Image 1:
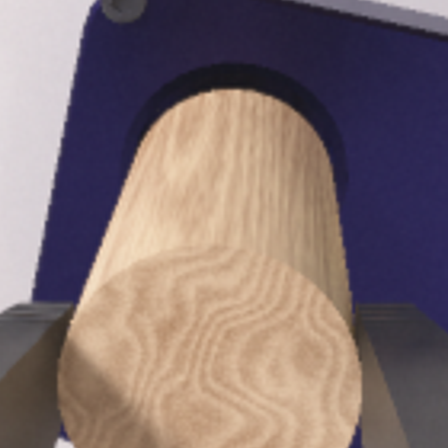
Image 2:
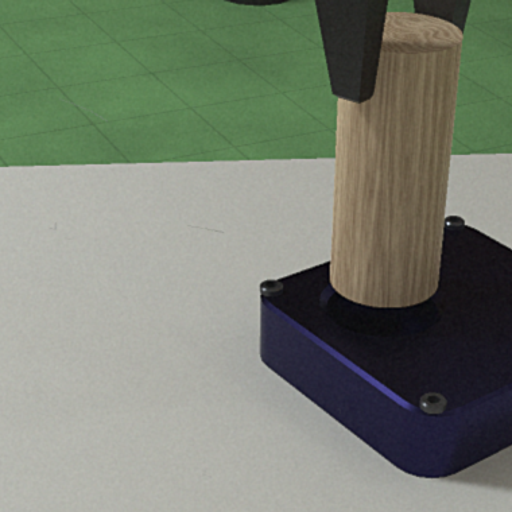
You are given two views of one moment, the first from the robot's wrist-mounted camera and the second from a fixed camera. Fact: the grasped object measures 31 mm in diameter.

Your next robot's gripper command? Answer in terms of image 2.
It's lined up and straight, so slide it straight in.
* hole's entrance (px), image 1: [233, 174]
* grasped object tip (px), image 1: [232, 188]
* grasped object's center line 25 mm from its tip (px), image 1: [226, 240]
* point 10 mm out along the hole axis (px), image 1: [231, 192]
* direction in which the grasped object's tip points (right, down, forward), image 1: [0.00, -0.23, 0.97]
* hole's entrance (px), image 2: [382, 302]
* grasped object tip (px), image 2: [384, 279]
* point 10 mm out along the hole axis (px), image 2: [384, 272]
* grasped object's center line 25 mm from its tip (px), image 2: [389, 200]
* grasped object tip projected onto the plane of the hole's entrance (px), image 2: [382, 302]
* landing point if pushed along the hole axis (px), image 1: [234, 174]
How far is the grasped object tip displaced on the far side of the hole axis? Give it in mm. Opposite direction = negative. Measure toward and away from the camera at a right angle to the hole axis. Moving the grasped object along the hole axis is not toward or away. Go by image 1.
-0.1
